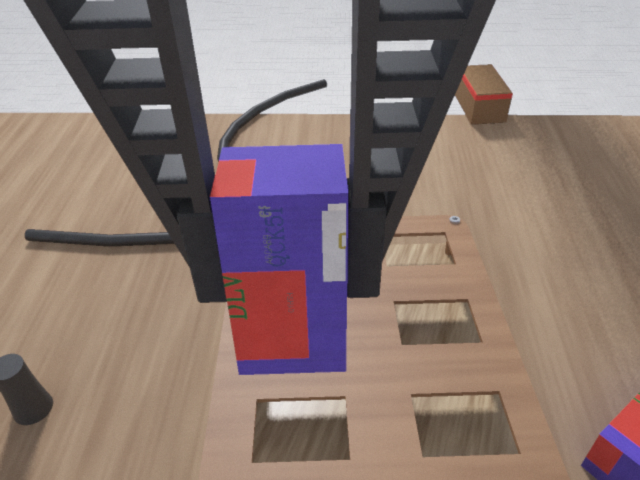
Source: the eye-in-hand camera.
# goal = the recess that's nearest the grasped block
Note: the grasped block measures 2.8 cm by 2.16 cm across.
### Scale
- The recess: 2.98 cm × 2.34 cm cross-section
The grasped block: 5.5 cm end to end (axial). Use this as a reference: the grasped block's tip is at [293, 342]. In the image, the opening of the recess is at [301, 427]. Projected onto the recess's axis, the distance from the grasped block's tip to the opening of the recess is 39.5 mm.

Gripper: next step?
It's lined up and straight, so guide it straight in.
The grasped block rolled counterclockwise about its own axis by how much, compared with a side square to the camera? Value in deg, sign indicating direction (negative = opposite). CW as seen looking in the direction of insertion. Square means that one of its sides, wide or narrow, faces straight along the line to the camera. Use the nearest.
-4
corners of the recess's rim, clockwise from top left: [256, 398], [345, 396], [350, 459], [251, 463]
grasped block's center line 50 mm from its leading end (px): [282, 187]
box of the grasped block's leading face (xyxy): [238, 313, 346, 375]
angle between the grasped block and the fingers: 6°
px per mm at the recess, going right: 3.2
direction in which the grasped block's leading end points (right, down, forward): [0.02, 0.80, 0.60]
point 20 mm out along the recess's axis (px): [298, 387]
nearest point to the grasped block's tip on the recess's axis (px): [295, 341]
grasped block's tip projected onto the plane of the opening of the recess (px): [299, 428]
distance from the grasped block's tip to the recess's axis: 0.7 mm
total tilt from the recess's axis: 0°
